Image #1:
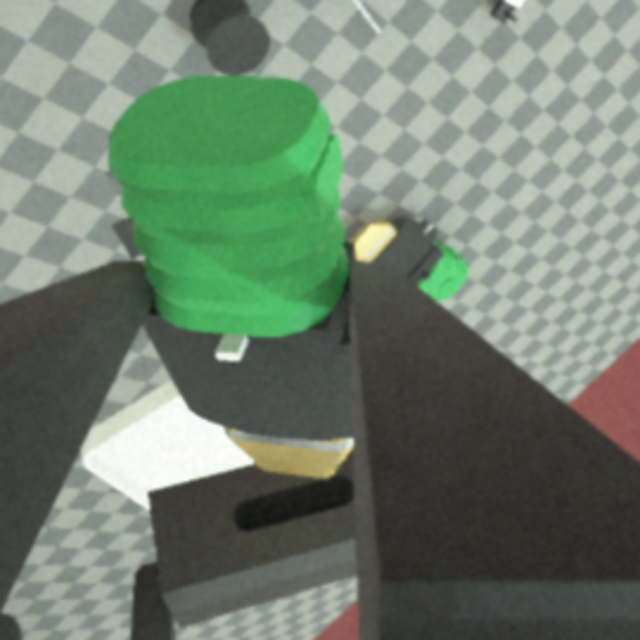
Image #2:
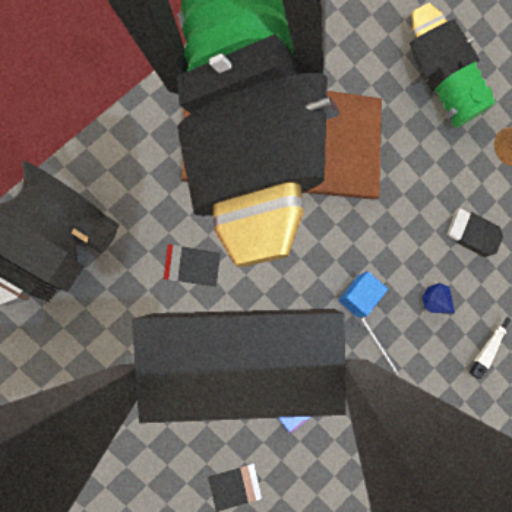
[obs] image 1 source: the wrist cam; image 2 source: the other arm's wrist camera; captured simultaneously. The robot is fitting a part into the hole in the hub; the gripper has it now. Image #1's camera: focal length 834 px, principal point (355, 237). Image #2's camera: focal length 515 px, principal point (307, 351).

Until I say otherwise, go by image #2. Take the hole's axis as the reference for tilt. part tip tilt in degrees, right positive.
3
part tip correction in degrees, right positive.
-3
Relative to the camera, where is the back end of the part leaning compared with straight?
Away from the camera
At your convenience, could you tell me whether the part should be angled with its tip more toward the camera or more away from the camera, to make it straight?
Away
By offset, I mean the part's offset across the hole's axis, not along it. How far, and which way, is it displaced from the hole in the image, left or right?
1.4 mm right
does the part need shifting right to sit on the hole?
no
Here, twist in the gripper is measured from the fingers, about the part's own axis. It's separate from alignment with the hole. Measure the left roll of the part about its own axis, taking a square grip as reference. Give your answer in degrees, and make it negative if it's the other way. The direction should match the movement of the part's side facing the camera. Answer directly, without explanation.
13
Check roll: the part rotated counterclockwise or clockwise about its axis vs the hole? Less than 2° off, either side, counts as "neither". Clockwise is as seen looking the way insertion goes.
clockwise
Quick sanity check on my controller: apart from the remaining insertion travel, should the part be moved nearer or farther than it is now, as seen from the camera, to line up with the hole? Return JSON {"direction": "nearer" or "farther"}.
{"direction": "nearer"}
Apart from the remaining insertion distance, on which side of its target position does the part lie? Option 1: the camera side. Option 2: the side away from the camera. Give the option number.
2
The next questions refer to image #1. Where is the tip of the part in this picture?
(296, 466)
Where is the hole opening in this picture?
(295, 502)
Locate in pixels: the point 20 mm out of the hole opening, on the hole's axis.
(292, 468)
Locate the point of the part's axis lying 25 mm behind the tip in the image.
(279, 394)
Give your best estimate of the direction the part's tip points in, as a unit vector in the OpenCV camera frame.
[0.09, 0.77, 0.63]
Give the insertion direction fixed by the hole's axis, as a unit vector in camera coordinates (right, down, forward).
[-0.03, 0.62, 0.78]
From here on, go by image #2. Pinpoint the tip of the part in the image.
(261, 260)
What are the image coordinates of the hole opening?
(258, 312)
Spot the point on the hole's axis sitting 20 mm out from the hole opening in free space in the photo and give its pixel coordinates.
(256, 243)
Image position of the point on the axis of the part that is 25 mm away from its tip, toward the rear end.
(254, 179)
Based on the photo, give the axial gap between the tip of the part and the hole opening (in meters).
0.0151
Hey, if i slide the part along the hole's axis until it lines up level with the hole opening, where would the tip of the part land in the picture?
(263, 312)
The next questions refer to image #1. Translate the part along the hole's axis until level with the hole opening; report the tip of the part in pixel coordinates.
(298, 491)
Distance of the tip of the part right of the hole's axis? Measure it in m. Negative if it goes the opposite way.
0.0009
